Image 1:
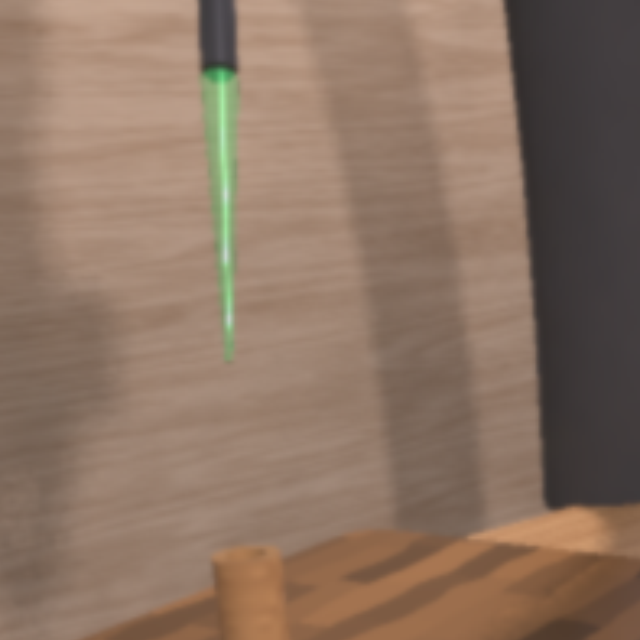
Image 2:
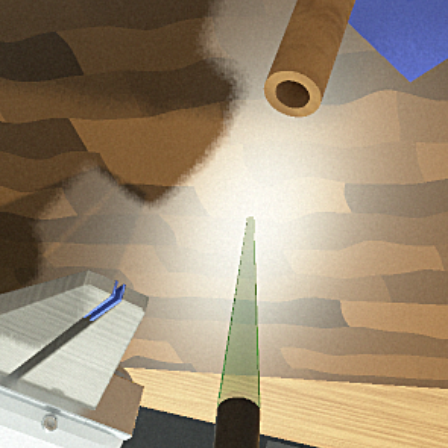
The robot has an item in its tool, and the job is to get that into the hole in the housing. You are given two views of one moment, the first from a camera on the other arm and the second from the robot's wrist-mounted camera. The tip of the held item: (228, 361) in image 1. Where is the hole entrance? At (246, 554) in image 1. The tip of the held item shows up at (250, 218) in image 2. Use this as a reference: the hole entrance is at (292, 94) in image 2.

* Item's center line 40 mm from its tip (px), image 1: (218, 60)
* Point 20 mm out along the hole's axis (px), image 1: (229, 408)
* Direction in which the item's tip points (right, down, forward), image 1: [0.04, 1.00, -0.05]
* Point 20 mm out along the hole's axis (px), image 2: (259, 184)
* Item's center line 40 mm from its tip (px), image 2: (237, 420)
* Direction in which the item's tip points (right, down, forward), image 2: [0.02, -0.67, 0.74]
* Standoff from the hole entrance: 26 mm
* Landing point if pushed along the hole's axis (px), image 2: (294, 98)
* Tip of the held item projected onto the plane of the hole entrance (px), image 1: (250, 554)
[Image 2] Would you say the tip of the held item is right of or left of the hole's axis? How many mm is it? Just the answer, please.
0 mm
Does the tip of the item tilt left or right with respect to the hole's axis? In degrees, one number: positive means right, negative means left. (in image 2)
-9
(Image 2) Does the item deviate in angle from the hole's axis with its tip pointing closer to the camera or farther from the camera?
Farther
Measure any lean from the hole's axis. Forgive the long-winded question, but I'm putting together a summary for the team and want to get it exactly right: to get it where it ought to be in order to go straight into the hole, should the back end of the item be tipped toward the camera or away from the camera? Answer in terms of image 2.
Away
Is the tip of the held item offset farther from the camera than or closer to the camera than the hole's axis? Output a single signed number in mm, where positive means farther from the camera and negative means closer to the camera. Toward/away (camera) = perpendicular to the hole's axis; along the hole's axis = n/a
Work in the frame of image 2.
1
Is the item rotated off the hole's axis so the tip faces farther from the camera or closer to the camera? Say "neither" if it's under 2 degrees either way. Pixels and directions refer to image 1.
Closer
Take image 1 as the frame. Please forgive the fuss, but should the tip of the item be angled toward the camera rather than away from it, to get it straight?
No
